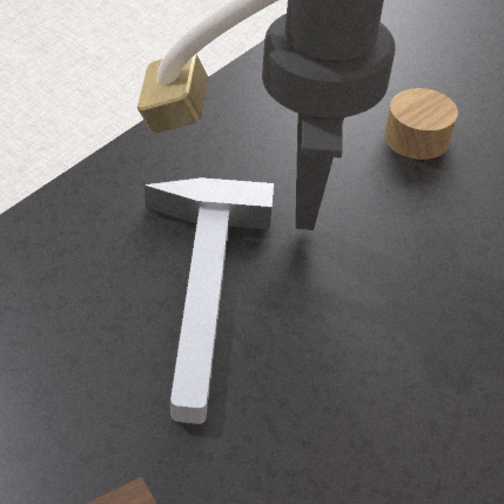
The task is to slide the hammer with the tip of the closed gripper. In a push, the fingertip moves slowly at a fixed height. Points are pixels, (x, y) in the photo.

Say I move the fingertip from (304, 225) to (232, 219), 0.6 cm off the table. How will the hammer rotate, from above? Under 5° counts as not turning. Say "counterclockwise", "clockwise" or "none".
none
